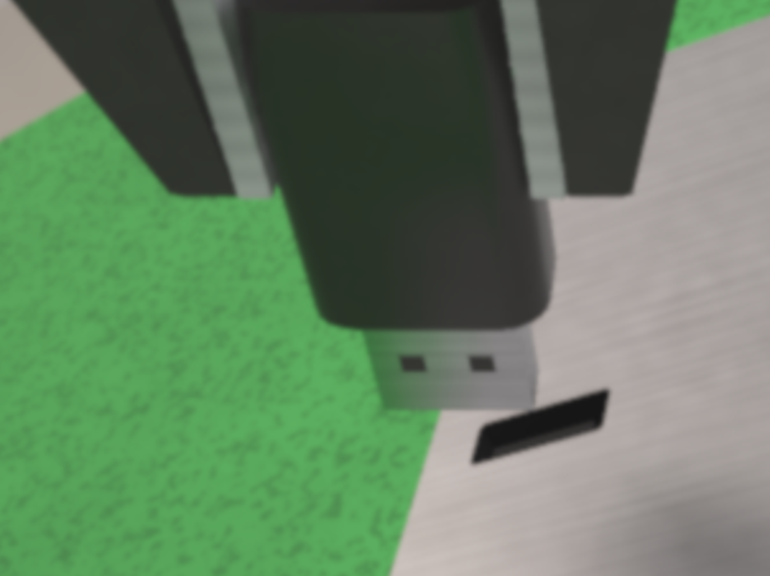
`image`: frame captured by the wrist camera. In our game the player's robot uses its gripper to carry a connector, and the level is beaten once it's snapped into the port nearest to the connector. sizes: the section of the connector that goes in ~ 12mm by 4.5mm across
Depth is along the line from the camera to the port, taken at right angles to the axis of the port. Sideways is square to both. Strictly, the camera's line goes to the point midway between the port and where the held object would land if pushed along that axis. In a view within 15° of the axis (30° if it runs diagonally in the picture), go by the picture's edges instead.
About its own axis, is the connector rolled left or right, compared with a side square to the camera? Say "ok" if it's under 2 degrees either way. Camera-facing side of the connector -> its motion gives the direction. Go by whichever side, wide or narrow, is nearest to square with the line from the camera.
left
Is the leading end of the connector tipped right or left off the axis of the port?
left
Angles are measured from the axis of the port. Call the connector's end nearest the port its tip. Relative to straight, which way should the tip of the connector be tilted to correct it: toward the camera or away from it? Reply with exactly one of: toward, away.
toward
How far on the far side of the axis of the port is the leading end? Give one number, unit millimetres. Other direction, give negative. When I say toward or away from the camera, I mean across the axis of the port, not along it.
-2.1
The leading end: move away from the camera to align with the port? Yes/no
yes
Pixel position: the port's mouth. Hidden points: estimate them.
(539, 426)
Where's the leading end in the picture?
(462, 391)
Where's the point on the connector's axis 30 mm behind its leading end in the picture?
(395, 90)
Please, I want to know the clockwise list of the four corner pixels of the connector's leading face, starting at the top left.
(391, 370), (539, 370), (534, 412), (382, 412)
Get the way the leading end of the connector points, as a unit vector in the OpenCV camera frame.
[0.00, 0.64, 0.77]
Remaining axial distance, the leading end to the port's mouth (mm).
8.3 mm
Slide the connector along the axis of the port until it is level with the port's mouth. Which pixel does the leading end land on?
(513, 461)
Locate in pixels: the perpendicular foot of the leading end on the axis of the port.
(490, 356)
